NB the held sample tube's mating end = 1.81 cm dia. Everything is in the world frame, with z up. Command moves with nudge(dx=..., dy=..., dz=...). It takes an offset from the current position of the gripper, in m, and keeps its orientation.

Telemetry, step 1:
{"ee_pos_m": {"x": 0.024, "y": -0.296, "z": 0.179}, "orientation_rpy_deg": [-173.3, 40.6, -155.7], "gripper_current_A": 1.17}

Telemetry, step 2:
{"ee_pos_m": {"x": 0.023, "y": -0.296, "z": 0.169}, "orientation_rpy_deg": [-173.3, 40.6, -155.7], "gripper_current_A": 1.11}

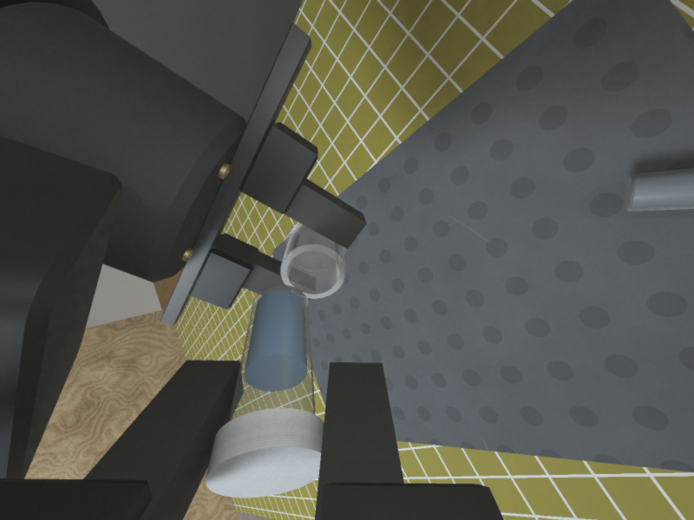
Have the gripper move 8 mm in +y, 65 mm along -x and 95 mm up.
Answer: nudge(dx=-0.065, dy=0.008, dz=0.095)

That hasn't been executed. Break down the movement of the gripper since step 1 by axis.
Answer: {"x": -0.001, "y": 0.000, "z": -0.010}

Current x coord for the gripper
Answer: 0.023 m
